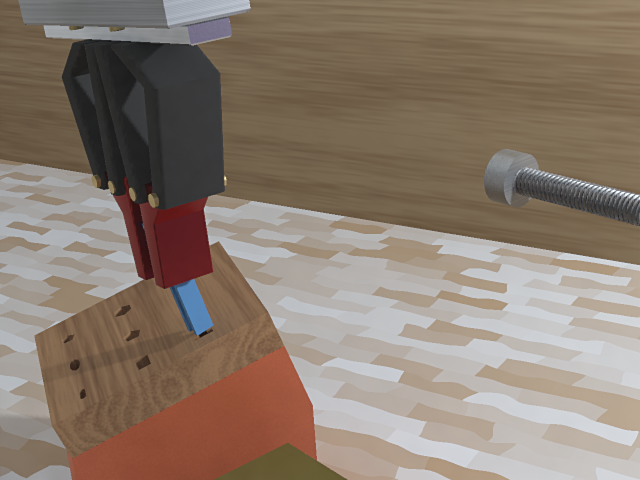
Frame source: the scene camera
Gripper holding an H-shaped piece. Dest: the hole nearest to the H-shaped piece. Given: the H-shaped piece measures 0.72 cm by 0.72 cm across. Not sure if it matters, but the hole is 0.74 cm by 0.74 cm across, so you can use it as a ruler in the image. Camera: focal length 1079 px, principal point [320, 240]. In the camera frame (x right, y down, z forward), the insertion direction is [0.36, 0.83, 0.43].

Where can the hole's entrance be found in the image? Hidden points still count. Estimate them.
[201, 331]
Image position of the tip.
[200, 327]
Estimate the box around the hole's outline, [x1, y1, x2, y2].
[191, 323, 212, 339]
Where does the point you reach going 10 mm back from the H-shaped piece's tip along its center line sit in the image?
[190, 304]
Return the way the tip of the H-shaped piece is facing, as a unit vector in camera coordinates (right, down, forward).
[0.30, 0.85, 0.42]
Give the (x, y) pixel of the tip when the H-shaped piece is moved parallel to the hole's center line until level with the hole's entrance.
[202, 331]
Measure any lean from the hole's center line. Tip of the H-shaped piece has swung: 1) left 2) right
1
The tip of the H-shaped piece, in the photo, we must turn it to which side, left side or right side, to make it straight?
right
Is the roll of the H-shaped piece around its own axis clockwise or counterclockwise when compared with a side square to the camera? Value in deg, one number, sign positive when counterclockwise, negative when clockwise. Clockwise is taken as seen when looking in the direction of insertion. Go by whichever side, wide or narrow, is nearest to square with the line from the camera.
19.4
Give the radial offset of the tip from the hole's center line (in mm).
0.7 mm
